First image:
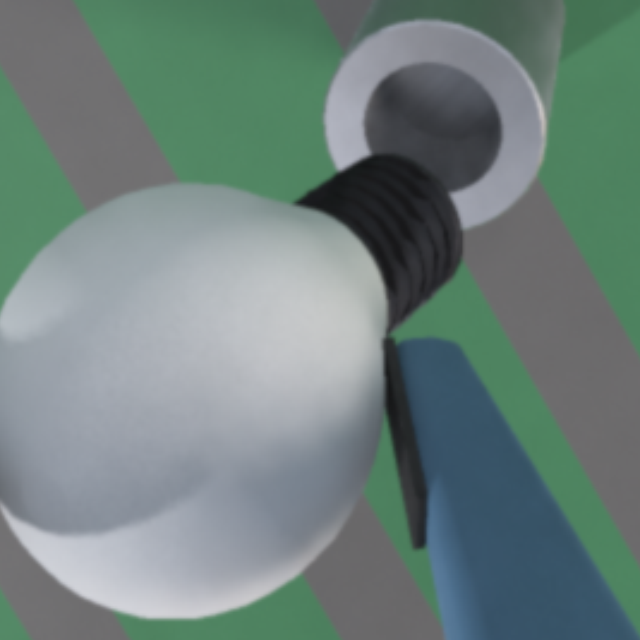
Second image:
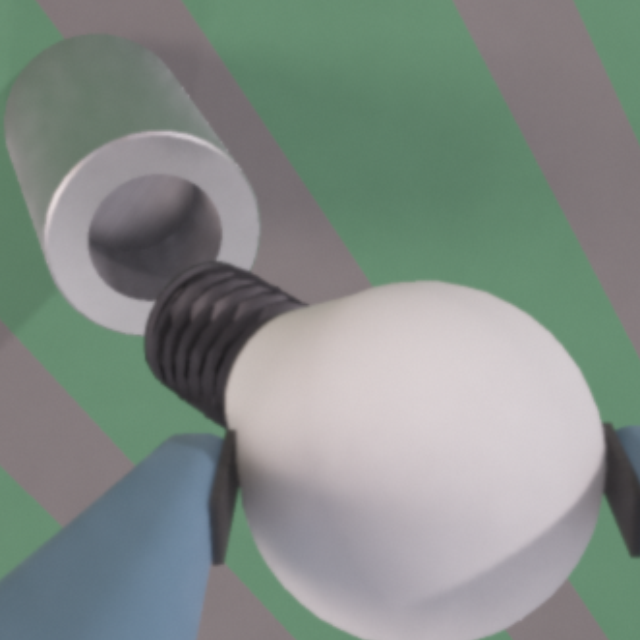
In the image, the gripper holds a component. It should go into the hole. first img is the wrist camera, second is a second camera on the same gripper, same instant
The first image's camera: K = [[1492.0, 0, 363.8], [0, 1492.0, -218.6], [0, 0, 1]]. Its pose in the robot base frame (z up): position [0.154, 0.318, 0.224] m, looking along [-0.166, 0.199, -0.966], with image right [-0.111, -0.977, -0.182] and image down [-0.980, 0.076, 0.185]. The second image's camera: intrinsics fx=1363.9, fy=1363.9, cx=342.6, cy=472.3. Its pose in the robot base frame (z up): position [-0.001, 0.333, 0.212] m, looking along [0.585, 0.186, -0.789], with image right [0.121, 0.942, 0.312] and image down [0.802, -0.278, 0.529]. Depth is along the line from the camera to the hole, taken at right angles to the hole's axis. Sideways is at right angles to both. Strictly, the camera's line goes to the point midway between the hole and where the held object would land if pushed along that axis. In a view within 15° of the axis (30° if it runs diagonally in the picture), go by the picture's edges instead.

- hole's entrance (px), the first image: (432, 128)
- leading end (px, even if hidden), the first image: (400, 221)
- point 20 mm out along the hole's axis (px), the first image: (408, 199)
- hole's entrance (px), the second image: (155, 239)
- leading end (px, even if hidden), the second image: (200, 325)
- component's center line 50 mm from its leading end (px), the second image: (503, 517)
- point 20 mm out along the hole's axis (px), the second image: (189, 304)
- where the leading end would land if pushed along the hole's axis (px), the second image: (156, 239)
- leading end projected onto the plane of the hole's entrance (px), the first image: (432, 128)
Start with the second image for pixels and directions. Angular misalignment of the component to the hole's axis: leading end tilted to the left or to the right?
left
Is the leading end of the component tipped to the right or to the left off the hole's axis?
left
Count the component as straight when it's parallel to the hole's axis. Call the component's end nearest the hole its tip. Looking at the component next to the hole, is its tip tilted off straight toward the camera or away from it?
Its tip is tilted off toward the camera.
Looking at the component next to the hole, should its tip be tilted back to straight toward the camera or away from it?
Its tip should be tilted back away from the camera.
